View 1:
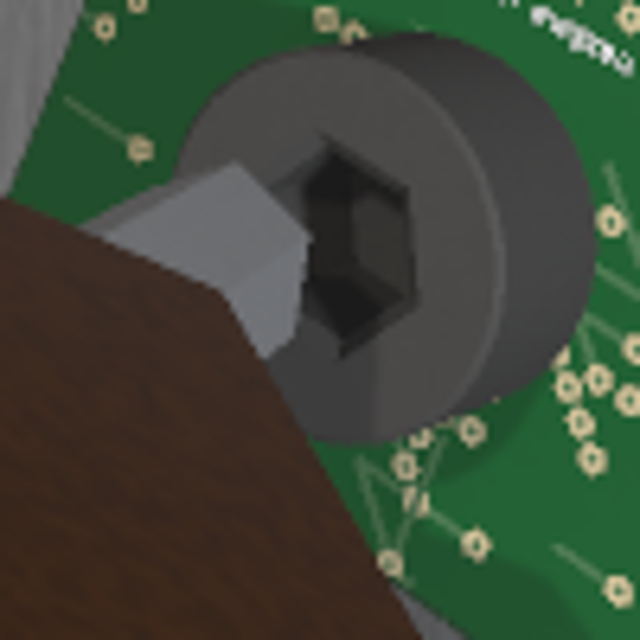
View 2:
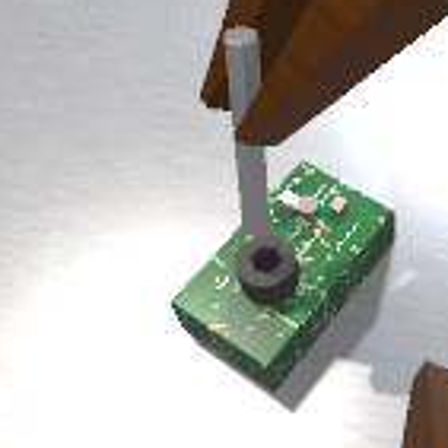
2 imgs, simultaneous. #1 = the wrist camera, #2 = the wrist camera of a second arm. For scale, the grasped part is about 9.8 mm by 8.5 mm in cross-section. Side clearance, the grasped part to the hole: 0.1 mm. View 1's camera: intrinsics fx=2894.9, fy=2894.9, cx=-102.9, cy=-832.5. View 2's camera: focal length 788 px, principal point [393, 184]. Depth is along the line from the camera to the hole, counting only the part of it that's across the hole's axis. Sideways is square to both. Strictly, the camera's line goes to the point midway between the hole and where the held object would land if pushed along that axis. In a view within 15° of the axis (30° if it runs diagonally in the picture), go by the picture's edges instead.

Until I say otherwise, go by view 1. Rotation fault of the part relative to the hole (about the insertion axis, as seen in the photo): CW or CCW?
CW

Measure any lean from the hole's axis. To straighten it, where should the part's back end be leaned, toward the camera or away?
It should be leaned away from the camera.

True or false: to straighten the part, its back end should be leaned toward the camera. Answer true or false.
false

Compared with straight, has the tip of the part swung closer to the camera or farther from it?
farther

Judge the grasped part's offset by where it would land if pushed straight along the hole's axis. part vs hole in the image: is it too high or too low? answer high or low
high

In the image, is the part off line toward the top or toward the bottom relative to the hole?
Toward the top

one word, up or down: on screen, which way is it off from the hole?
up

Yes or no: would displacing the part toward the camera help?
No
